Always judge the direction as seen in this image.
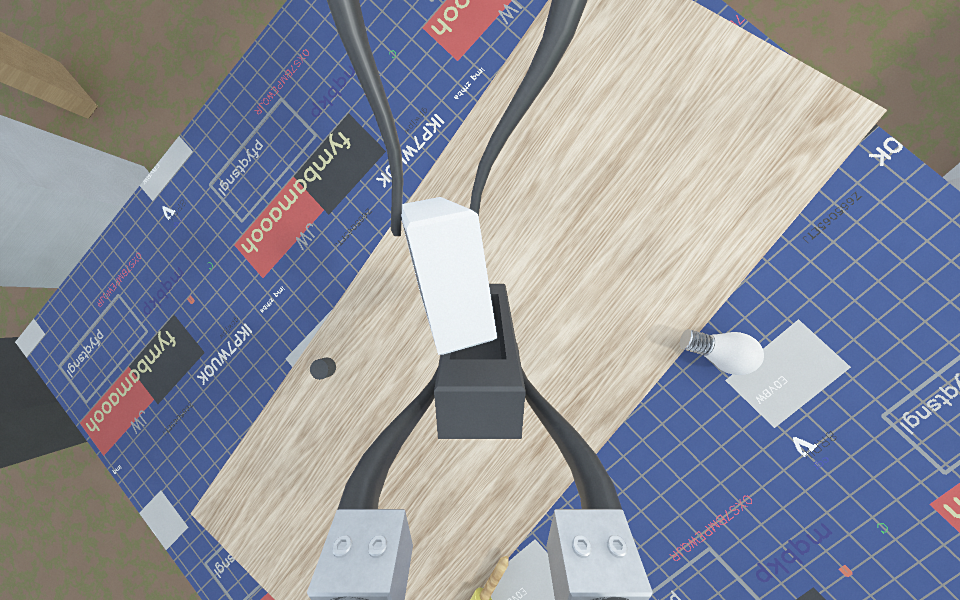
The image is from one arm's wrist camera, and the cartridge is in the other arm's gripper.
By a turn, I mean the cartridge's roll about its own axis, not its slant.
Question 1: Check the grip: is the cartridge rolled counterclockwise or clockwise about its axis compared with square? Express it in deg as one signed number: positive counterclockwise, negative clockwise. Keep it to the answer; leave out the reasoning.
+13.8
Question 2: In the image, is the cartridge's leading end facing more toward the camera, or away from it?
Away
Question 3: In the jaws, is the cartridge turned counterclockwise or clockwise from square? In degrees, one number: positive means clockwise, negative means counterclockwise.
-13.8
